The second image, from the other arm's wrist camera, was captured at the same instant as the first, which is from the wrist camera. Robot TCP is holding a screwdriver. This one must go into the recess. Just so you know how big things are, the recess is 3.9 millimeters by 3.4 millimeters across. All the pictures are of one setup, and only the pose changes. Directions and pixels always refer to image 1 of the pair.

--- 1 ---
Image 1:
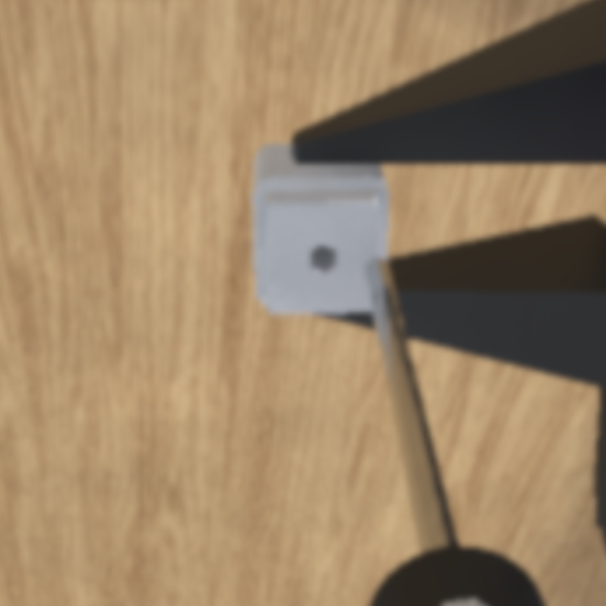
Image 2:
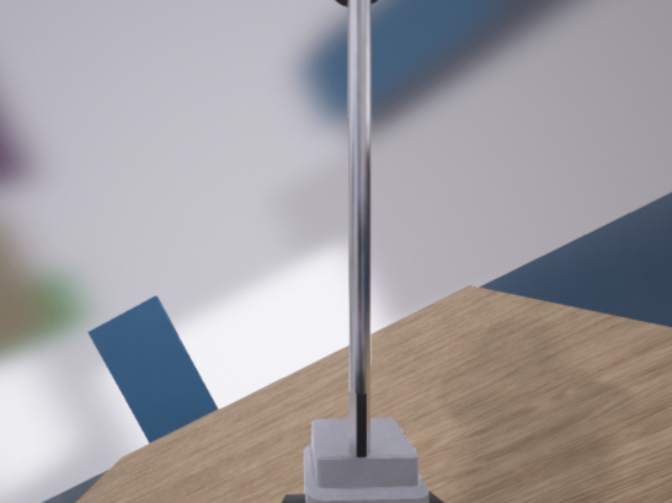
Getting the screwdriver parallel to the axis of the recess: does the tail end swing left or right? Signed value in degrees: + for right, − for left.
0
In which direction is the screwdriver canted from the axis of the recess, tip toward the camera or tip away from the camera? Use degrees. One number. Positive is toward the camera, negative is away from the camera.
0

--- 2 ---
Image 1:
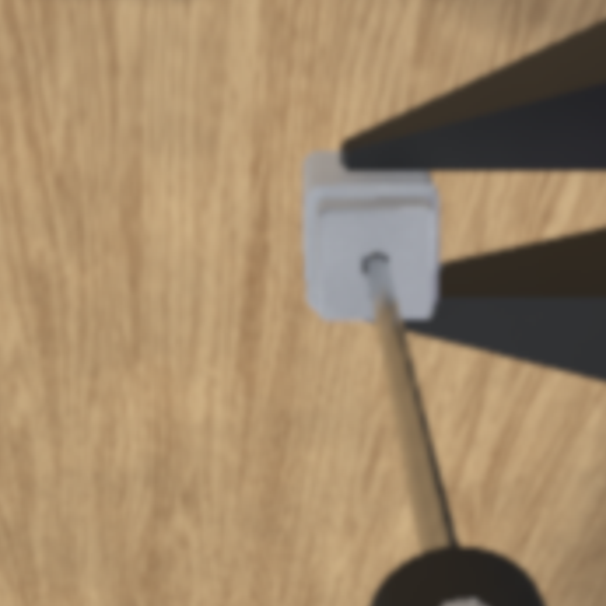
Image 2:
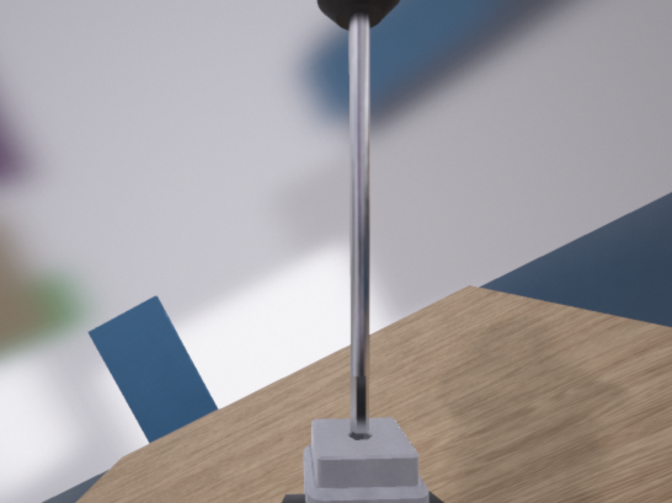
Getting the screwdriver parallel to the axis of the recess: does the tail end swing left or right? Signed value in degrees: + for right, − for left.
0
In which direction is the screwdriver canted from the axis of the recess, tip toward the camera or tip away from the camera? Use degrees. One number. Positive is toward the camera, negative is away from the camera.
0

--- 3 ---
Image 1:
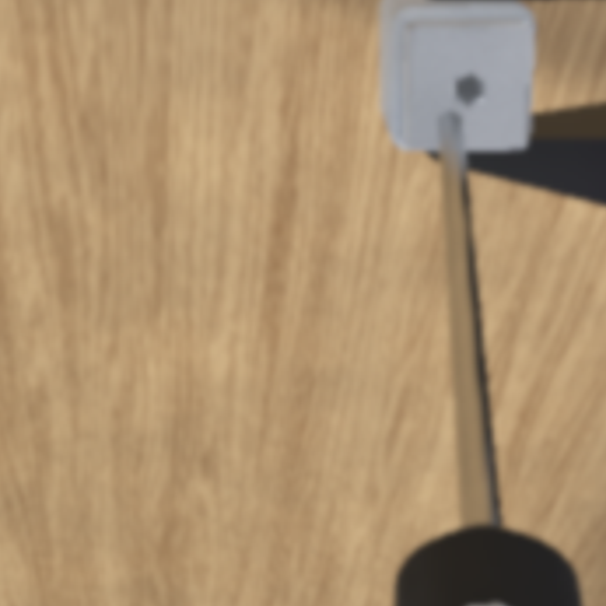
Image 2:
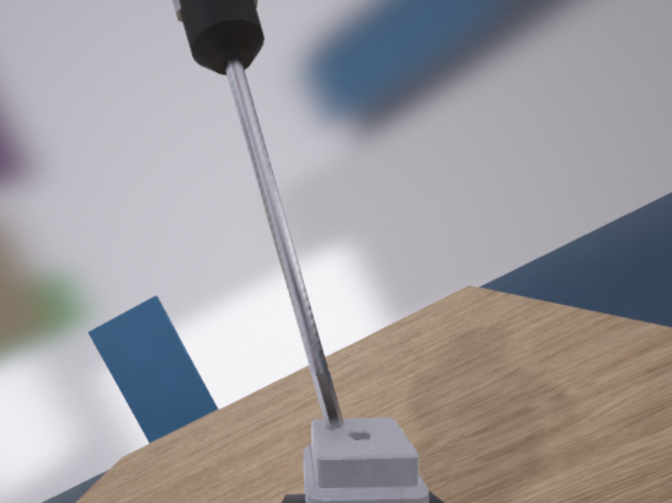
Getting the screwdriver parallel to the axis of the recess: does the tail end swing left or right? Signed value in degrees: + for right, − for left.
5
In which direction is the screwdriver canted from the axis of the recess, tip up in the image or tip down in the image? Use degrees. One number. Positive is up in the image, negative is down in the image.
15
